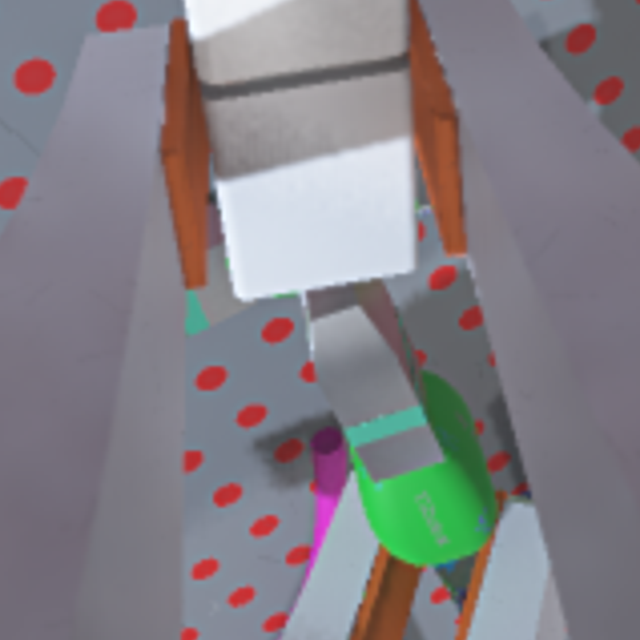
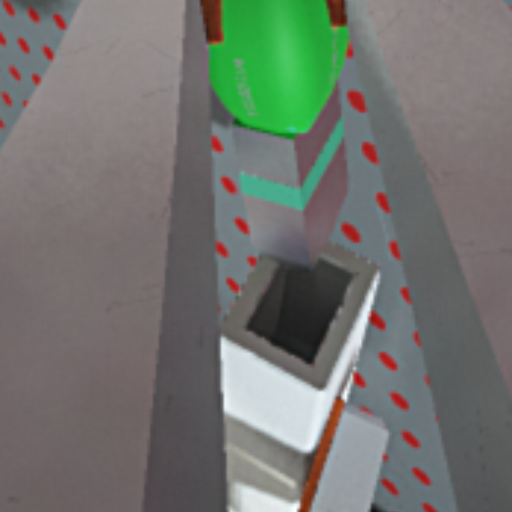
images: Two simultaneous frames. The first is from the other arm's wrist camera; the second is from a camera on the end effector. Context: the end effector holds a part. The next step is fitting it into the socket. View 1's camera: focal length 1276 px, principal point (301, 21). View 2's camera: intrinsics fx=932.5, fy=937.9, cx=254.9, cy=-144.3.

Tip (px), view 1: (328, 282)
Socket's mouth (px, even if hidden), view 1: (310, 201)
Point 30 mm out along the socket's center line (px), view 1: (332, 403)
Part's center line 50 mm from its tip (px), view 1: (454, 533)
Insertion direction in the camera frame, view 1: [-0.08, -0.80, -0.60]
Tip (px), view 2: (305, 245)
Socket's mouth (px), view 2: (301, 298)
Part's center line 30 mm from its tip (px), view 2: (280, 59)
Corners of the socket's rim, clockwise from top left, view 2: (292, 241), (355, 272), (312, 363), (244, 326)
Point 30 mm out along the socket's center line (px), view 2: (331, 148)
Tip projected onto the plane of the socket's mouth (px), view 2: (295, 296)
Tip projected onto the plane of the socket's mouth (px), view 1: (319, 200)
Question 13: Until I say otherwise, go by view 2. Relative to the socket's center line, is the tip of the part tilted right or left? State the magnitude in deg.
Right, 13 degrees
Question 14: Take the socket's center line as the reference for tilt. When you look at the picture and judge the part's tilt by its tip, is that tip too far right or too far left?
The tip is too far right.
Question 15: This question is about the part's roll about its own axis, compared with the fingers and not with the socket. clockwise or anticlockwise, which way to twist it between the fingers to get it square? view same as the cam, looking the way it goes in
anticlockwise
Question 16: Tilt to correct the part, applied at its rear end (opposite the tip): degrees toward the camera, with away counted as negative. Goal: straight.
4°
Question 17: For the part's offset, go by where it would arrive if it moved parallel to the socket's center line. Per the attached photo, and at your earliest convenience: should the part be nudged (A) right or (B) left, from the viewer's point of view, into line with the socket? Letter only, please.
A
